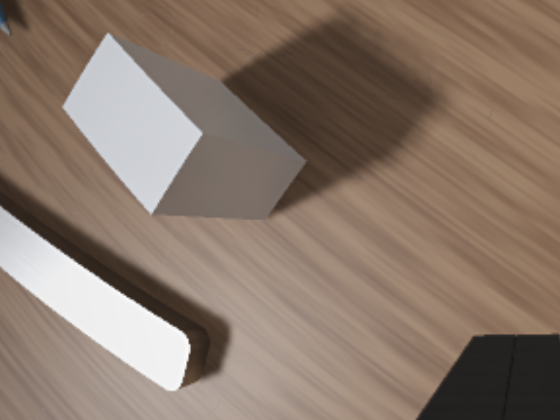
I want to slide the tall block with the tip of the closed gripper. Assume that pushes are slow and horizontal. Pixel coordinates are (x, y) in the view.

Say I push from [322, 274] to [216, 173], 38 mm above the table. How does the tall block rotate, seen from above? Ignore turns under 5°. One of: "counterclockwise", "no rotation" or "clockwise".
no rotation
